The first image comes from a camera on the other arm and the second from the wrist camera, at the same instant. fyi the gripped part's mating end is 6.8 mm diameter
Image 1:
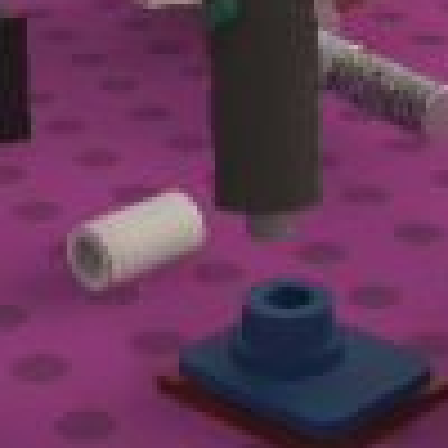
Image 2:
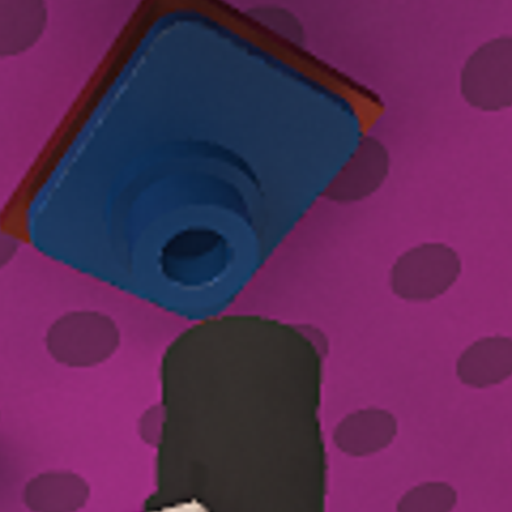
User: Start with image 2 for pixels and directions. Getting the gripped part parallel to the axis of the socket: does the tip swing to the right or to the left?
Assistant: Left
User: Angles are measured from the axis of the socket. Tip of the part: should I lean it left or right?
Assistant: Left.
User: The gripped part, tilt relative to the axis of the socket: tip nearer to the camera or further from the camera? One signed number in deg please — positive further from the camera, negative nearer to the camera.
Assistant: -2
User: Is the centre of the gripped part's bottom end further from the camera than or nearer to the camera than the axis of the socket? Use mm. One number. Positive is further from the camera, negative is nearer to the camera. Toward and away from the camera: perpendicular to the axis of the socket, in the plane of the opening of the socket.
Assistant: 2.9
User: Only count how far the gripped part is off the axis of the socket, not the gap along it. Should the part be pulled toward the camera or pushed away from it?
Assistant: pulled
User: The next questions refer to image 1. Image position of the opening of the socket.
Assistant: (287, 296)
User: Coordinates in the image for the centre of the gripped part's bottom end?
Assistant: (269, 235)
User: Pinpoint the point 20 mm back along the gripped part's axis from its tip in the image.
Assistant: (263, 103)
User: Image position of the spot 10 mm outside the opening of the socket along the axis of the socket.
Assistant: (287, 237)
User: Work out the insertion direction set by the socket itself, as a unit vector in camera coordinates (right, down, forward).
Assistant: [-0.06, 0.92, 0.40]
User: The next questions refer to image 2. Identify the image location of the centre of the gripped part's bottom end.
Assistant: (241, 338)
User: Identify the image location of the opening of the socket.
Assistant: (195, 258)
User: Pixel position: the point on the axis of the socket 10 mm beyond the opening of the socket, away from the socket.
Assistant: (209, 315)
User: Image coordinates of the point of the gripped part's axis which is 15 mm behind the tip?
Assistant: (241, 445)
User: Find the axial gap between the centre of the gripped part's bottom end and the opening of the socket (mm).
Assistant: 11.5
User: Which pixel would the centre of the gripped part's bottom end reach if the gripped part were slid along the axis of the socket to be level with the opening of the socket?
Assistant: (223, 272)
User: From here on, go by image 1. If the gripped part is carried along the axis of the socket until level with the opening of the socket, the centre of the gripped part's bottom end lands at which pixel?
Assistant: (269, 304)
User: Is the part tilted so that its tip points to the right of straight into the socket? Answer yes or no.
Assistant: yes
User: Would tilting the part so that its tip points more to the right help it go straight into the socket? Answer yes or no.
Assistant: no
